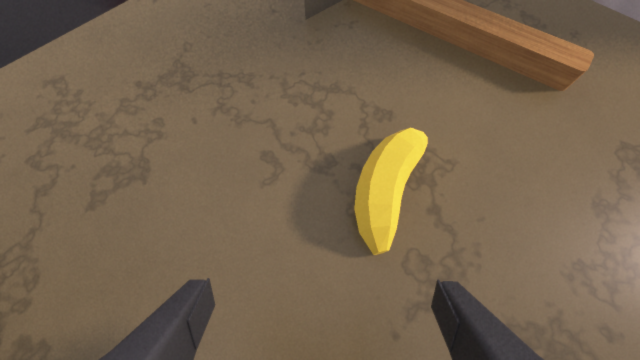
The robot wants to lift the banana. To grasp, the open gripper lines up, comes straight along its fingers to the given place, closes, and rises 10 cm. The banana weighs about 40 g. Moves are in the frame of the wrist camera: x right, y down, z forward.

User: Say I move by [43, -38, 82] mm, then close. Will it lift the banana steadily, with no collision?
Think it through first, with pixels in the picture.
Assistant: Open fingertips: [326, 183] and [449, 183]
Their height above the table: 17 mm
Way in: clear.
The fingers overlap it by 18 mm from their tips.
Width at the pads: 29 mm
Once gripped, the pads press on it about 15° from head-on.
Weight: about 40 g
Center of mass: [388, 178]
The pads can hold that.
Answer: Yes.
